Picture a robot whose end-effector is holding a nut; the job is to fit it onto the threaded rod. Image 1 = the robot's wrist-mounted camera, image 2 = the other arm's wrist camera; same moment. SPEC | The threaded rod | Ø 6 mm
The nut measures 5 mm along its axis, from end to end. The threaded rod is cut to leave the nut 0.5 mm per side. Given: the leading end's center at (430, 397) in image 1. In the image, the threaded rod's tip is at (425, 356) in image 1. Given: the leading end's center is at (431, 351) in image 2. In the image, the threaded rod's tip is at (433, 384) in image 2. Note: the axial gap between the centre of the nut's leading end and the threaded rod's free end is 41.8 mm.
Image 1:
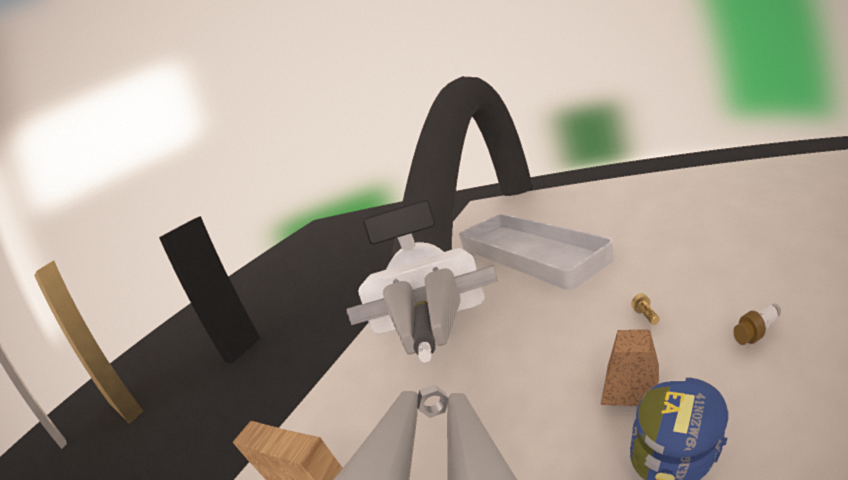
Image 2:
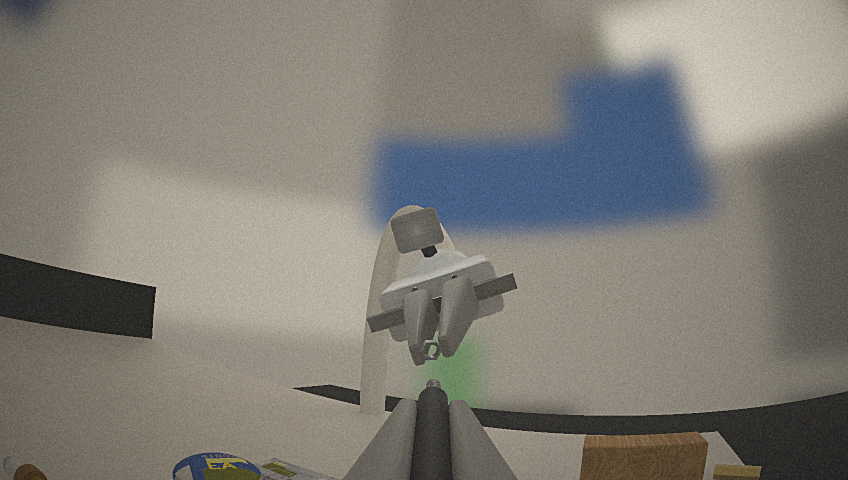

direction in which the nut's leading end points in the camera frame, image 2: [0.13, -0.03, -0.99]
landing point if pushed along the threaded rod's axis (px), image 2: (430, 384)
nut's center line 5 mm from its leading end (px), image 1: (433, 404)
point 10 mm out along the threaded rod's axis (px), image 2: (433, 375)
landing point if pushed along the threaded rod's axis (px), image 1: (427, 355)

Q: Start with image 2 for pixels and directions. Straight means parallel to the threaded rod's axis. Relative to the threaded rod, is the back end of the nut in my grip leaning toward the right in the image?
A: No
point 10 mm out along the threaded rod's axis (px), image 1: (425, 365)

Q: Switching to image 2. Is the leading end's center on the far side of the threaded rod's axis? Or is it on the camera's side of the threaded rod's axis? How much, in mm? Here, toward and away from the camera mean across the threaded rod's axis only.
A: 0 mm
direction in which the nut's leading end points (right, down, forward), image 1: [-0.19, -0.08, 0.98]
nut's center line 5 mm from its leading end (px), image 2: (430, 349)

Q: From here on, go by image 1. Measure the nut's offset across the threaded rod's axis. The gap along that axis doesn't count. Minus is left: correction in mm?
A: -1 mm

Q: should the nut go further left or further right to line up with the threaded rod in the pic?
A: further left
